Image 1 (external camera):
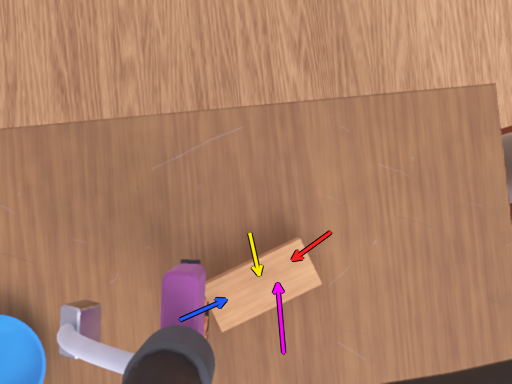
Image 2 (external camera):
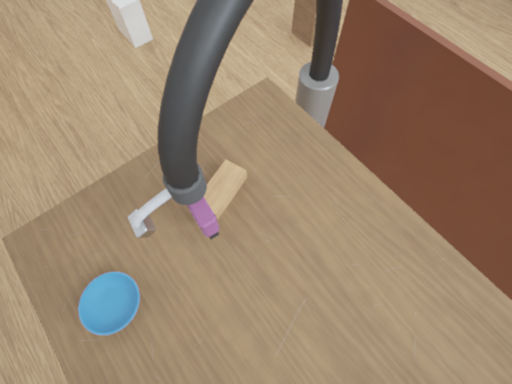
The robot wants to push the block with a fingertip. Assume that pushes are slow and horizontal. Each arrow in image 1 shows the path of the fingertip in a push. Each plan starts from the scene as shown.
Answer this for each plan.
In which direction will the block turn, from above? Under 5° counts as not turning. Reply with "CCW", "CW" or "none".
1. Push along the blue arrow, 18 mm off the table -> none
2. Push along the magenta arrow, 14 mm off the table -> CCW
